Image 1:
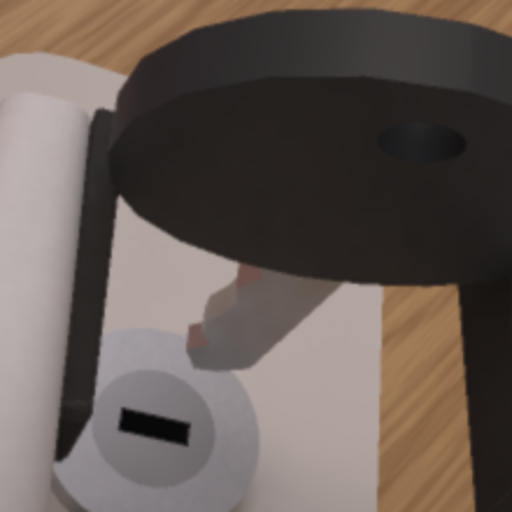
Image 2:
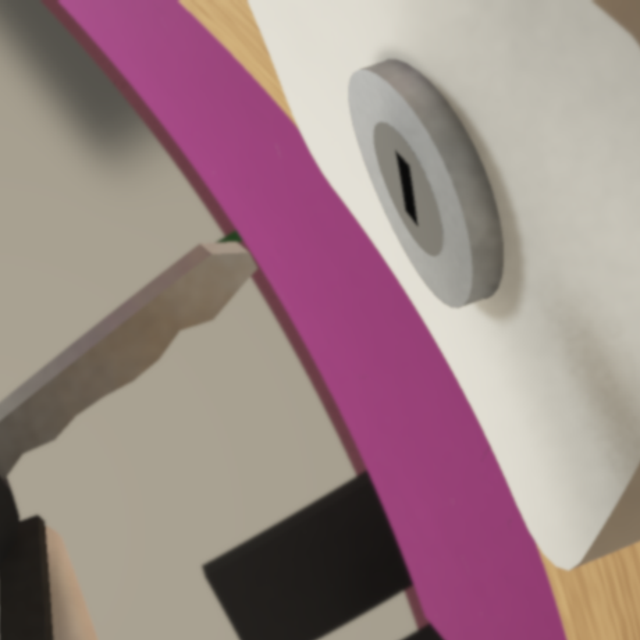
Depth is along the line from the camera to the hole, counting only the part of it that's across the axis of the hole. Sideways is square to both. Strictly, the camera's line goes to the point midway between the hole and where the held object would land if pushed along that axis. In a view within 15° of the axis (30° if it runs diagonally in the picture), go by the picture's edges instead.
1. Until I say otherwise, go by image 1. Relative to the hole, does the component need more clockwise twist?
Yes.
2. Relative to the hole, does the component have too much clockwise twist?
No.
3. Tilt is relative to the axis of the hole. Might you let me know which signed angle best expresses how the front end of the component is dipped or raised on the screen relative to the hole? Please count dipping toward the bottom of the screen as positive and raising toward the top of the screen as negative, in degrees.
-15°
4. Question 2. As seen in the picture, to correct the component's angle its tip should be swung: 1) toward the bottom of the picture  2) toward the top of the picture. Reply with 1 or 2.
1
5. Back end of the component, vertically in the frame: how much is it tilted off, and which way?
15°, down
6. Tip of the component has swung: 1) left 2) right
2
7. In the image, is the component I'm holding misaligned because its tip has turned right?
Yes
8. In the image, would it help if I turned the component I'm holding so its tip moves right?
No
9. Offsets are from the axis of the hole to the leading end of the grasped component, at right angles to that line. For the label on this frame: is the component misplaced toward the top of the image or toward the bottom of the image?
Bottom
